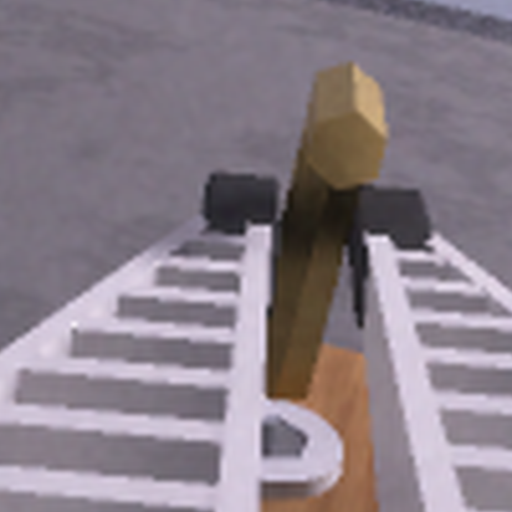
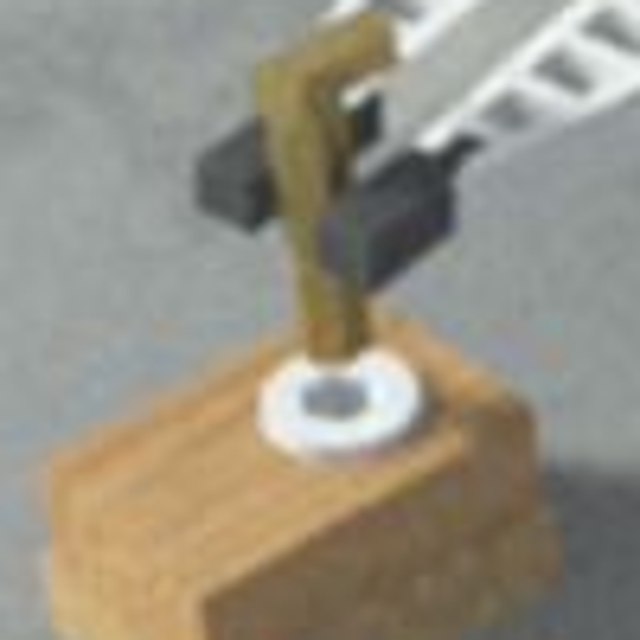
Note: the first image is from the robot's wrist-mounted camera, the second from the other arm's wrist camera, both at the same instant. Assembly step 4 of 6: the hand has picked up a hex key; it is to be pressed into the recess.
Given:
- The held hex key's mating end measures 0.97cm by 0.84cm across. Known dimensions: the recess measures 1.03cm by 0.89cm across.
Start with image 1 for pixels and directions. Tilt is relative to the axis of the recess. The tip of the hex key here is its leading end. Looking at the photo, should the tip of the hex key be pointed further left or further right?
It should be pointed further right.

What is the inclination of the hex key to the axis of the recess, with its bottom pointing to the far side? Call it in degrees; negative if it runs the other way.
4

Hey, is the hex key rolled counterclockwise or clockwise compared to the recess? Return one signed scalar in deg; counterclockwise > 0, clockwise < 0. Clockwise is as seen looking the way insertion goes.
12

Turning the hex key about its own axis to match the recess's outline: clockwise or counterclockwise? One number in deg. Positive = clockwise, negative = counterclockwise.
12
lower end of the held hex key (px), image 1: [274, 382]
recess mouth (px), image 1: [267, 436]
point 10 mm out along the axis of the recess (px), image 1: [278, 359]
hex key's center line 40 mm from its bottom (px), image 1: [350, 86]
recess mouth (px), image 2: [339, 396]
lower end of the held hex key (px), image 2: [335, 352]
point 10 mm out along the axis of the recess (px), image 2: [333, 332]
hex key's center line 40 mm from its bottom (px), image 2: [299, 53]
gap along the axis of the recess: 7 mm
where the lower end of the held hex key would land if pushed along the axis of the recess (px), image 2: [340, 396]
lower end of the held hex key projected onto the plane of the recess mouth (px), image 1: [266, 436]
